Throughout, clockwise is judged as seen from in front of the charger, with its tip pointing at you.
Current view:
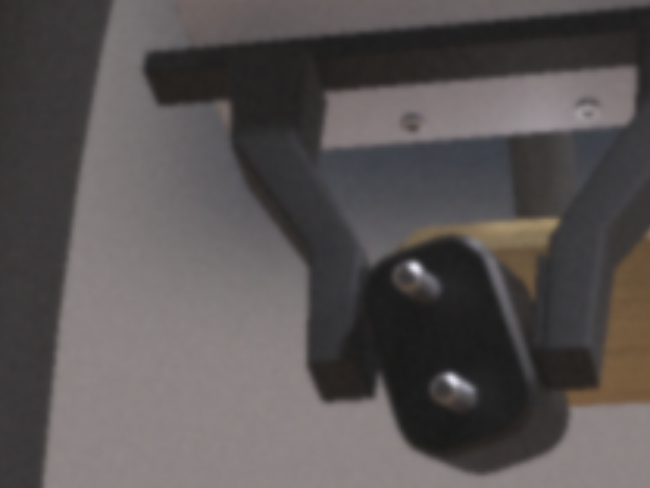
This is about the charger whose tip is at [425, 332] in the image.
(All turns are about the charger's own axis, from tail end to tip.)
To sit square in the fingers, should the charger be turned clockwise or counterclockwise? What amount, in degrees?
Clockwise, 17°
